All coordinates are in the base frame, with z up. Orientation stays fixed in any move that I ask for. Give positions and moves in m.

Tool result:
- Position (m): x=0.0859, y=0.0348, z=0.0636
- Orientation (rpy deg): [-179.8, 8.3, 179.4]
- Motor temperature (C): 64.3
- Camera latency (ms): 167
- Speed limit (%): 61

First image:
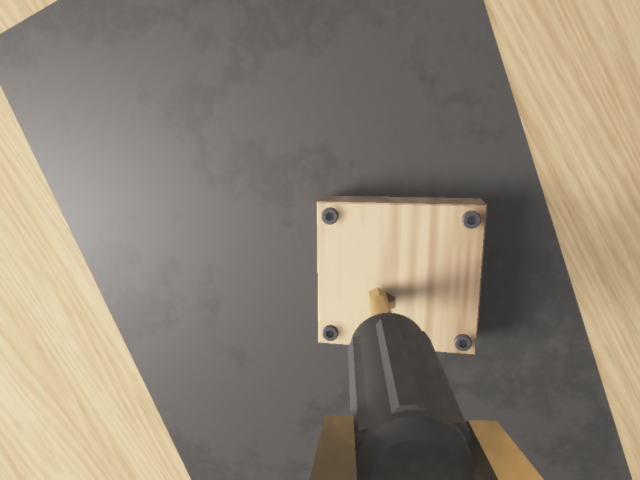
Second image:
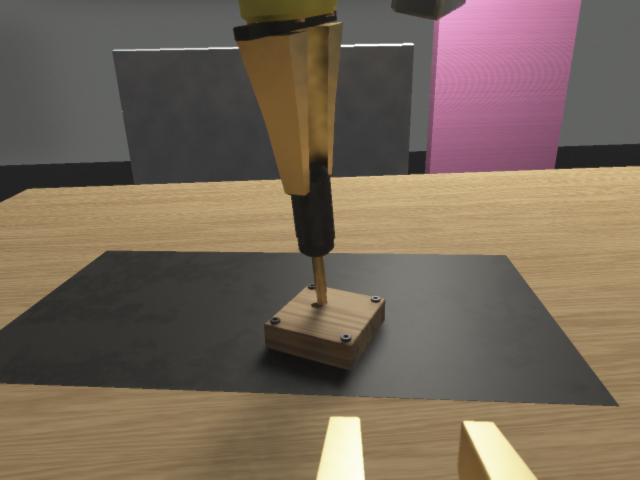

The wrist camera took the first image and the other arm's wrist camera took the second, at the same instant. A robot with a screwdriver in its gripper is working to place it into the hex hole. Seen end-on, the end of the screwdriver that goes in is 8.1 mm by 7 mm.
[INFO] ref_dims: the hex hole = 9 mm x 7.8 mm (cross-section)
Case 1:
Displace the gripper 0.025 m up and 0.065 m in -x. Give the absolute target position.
x=0.0209, y=0.0348, z=0.0886
